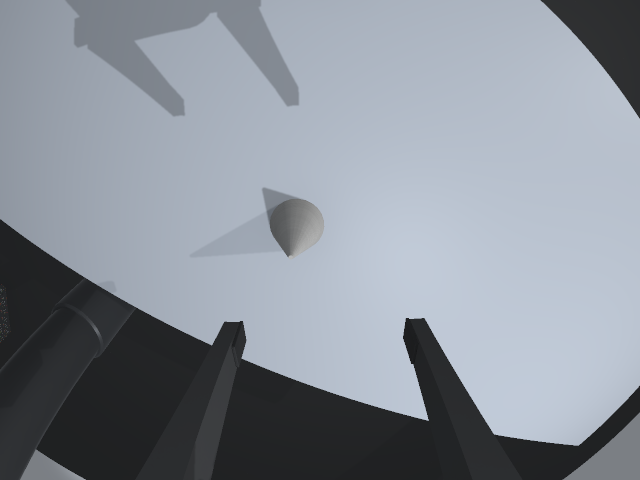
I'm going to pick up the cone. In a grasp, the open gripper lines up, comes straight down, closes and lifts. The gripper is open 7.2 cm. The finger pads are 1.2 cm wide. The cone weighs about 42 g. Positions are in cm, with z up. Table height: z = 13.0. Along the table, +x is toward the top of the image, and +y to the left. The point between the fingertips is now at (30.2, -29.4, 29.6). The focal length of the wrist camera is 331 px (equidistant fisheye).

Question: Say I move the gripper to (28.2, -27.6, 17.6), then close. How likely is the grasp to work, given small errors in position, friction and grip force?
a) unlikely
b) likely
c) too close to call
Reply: c

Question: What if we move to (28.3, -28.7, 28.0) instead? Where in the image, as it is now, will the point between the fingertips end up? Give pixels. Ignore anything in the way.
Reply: (309, 338)

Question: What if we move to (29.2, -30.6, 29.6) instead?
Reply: (349, 345)

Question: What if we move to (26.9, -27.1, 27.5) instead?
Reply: (280, 352)

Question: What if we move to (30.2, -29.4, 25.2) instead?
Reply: (323, 281)

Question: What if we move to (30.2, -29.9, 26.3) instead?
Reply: (332, 291)

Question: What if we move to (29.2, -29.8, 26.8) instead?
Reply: (330, 311)

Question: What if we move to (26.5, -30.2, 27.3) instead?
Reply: (337, 355)

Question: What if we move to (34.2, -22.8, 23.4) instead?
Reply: (208, 203)
